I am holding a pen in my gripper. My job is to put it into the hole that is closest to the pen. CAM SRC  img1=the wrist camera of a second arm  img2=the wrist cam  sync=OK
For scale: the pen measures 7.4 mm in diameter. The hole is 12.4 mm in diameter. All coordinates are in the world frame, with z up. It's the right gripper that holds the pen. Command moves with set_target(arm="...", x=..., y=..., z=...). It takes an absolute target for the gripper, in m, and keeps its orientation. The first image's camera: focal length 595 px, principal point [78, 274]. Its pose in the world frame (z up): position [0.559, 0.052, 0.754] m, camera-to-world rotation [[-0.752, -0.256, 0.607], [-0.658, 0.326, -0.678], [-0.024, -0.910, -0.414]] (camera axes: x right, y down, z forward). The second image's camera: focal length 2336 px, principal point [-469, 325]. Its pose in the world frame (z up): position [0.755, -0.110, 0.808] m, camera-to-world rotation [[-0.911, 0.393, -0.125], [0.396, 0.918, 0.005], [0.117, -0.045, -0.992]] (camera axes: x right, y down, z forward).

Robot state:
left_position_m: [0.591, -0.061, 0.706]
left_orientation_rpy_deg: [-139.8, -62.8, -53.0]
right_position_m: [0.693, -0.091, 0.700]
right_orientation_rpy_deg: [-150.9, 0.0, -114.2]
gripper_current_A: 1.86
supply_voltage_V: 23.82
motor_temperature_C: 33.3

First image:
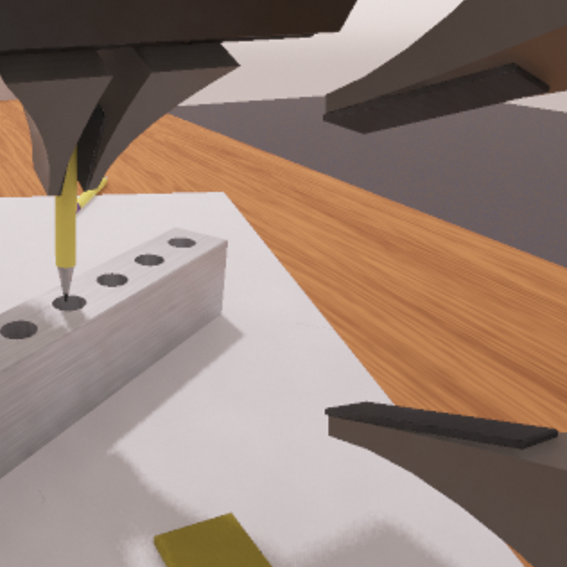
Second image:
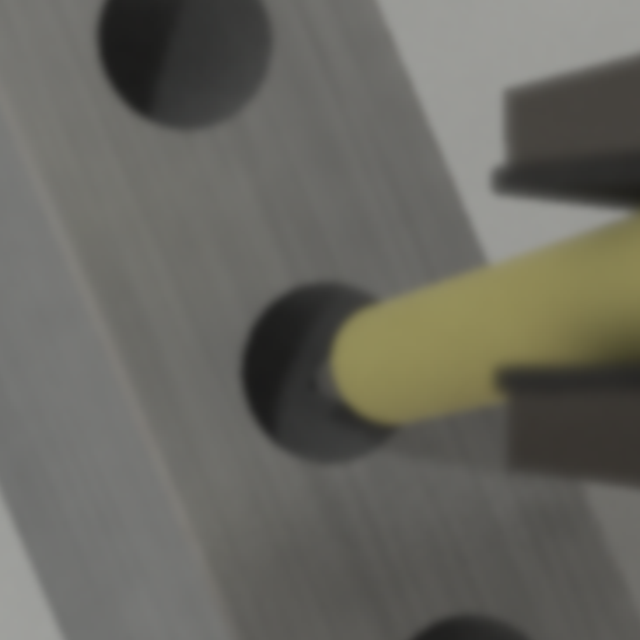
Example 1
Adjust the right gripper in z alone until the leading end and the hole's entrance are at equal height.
set_target(arm="right", x=0.693, y=-0.091, z=0.700)
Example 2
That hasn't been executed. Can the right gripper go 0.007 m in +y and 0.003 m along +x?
set_target(arm="right", x=0.696, y=-0.084, z=0.700)
